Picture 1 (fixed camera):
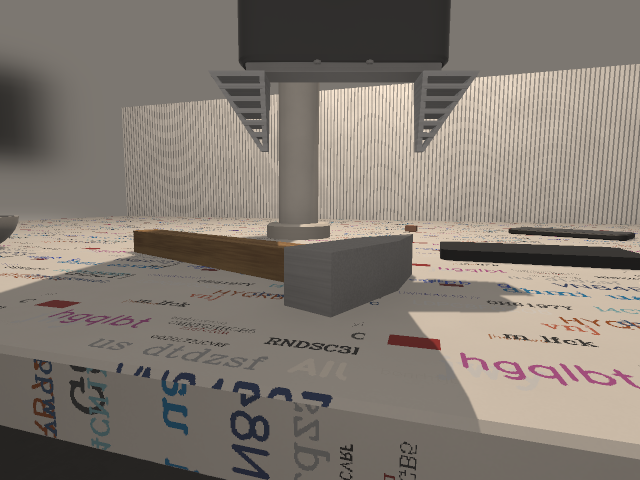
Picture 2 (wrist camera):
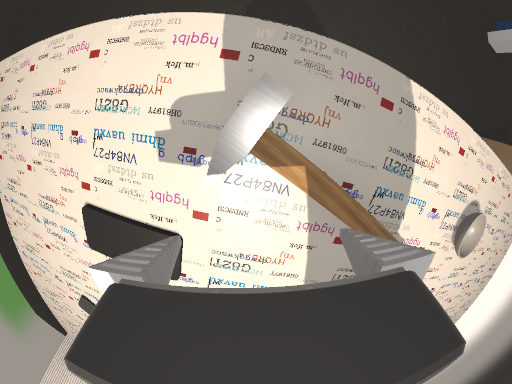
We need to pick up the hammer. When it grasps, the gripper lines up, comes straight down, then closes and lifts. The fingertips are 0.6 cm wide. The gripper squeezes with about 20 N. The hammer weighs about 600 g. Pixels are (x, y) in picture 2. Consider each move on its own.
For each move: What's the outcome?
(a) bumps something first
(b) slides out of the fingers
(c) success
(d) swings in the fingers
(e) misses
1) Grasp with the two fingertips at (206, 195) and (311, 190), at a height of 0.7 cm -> a
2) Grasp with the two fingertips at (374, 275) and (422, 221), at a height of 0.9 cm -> d
